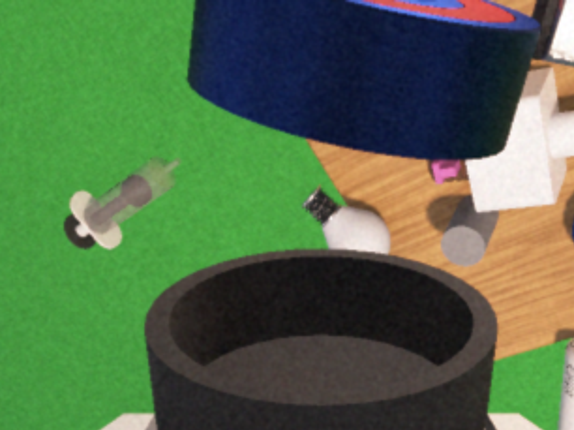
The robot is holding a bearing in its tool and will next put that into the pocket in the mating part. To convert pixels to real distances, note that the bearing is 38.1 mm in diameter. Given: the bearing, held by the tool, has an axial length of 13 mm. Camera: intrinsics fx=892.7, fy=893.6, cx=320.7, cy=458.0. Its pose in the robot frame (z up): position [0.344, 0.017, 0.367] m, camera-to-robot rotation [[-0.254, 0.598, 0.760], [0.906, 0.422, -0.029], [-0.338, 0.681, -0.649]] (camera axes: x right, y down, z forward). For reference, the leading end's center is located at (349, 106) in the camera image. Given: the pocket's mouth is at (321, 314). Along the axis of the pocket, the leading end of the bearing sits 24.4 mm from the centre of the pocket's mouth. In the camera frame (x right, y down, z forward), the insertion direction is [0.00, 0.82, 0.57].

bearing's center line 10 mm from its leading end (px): (367, 14)
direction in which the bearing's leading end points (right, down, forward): [-0.19, 0.82, 0.55]
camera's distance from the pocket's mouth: 11.7 cm
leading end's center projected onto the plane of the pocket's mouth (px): (345, 297)
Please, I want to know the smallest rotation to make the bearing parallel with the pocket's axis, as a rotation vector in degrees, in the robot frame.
[-3, 4, 10]
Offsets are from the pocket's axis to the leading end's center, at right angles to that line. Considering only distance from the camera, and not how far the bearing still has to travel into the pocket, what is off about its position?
It is too far from the camera
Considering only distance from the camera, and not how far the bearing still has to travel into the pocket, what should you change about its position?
Move it closer to the camera
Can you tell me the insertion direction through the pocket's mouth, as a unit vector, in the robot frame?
[0.92, 0.33, 0.19]
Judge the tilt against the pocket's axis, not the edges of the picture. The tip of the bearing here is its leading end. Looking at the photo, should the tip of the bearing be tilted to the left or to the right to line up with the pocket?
To the right.
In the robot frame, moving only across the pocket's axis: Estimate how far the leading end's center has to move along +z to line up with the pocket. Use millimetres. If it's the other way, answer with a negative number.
5.7
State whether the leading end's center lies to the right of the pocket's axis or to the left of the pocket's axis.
right
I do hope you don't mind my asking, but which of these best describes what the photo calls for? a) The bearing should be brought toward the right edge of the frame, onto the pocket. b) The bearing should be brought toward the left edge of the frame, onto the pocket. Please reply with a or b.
b
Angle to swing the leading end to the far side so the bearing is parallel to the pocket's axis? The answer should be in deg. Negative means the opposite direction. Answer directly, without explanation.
1
